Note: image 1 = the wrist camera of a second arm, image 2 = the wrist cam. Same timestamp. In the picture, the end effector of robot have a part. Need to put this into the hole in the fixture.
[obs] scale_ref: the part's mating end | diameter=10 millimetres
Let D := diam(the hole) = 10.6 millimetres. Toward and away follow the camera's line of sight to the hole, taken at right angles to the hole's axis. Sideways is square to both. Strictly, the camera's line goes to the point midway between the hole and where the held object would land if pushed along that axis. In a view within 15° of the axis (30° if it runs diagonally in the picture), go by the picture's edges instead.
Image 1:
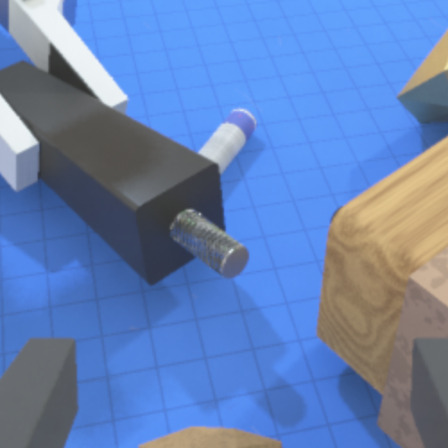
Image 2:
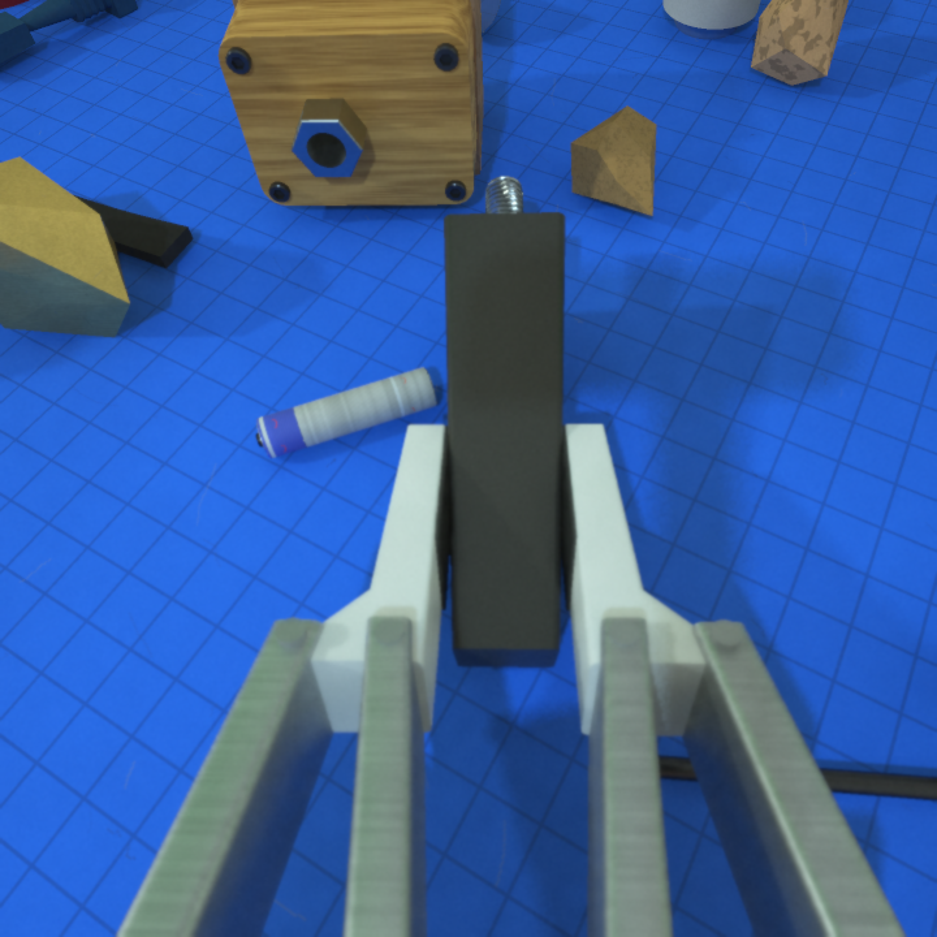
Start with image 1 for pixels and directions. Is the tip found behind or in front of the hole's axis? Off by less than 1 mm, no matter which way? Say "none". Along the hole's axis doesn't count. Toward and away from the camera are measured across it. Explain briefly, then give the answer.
Image 1: tip at (236, 263), hole at (395, 192)
Image 2: tip at (504, 189), hole at (326, 150)
Let g be the gap along the axis, d the offset away from image 1's camera, and s the offset downward in image 1
s ≈ 41.3 mm
In image 1 it looks 22.5 mm out along the axis: 0.91 g - 0.41 d + 0.04 s = 22.5
In image 2 it looks -5.2 mm out along the axis: 0.6 g + 0.78 d + 0.18 s = -5.2
Solving: g = 11.6 mm, d = -25.1 mm
=> in front

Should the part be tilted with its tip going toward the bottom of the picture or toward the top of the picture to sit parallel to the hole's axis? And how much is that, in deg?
down, 5°

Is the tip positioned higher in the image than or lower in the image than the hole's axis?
lower

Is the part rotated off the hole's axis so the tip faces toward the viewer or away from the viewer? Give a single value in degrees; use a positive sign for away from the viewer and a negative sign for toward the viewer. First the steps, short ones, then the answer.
Tip at (236, 263)
50 mm back along its center line: (124, 181)
If it were straight, that would be at (124, 163)
The difference has a component of 10.0 px away from the viewer
At about 2.17 px/mm, that's 10.0 / 2.17 = 4.6 mm
Its rear end leans asin(4.6 / 50) = 5° that way, so its tip points toward the viewer
=> -5
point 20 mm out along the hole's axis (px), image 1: (343, 155)
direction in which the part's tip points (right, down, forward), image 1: [0.67, 0.40, -0.63]
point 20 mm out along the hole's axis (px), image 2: (315, 199)
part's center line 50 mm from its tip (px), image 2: (504, 349)
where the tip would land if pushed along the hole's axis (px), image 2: (504, 161)
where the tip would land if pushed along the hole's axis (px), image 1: (266, 290)
